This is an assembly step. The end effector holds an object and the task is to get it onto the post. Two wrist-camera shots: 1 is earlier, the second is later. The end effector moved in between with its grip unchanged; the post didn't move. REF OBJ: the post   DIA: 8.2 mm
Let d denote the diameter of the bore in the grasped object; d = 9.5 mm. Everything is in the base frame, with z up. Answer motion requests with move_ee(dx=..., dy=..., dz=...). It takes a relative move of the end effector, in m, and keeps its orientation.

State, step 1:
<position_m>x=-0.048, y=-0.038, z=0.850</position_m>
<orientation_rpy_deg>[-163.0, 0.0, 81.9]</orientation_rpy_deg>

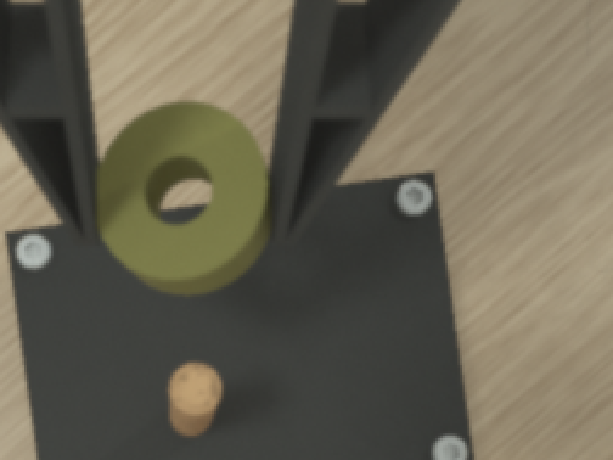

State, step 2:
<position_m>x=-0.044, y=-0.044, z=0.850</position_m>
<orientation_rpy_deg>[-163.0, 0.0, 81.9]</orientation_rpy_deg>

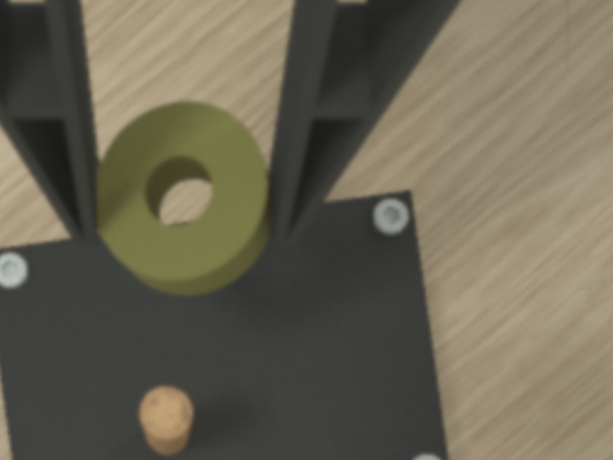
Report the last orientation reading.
[-163.0, 0.0, 81.9]

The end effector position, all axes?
x=-0.044, y=-0.044, z=0.850
